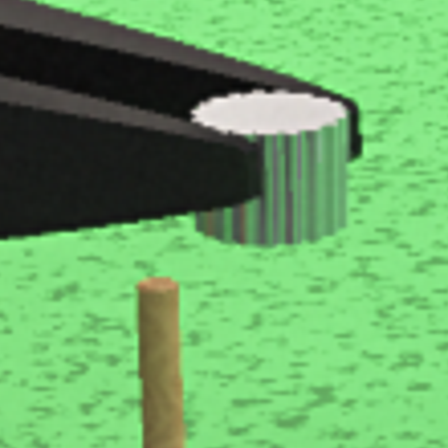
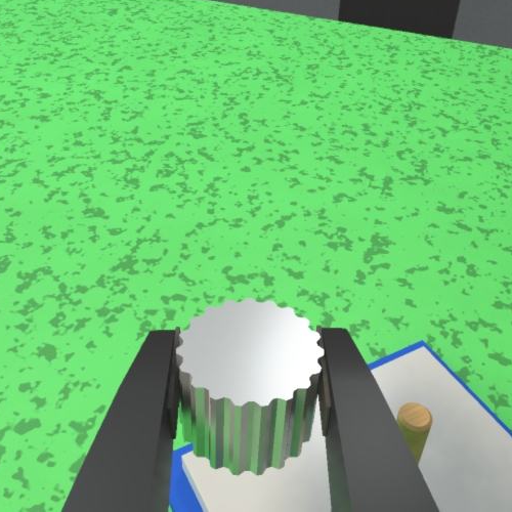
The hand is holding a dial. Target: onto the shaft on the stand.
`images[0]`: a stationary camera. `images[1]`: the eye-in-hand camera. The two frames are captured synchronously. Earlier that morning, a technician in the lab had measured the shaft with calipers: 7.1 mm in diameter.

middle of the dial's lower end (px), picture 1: [270, 223]
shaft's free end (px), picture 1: [156, 281]
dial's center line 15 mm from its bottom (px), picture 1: [269, 139]
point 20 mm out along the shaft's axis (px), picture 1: [151, 164]
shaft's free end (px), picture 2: [416, 414]
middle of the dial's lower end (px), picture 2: [246, 416]
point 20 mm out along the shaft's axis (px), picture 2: [435, 350]
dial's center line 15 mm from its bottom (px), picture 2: [249, 365]
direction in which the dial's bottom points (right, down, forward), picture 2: [-0.05, 0.81, 0.58]
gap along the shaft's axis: 1 mm
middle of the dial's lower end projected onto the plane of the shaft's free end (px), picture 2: [246, 419]
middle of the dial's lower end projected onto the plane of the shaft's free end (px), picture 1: [271, 229]
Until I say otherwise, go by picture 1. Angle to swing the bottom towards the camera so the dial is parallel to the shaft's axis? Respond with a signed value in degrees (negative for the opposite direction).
2
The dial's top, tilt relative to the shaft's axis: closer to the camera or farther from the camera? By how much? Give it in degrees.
closer, 2°
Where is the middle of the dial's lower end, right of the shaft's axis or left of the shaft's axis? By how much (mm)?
right, 20 mm
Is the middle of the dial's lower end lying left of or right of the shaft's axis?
right
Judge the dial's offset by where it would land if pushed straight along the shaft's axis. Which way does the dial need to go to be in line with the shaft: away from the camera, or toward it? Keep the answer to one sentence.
It needs to go toward the camera.
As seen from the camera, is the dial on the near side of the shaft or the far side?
far
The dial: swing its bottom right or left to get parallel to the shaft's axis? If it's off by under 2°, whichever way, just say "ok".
ok
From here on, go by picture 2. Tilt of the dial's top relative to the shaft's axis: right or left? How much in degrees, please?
right, 1°
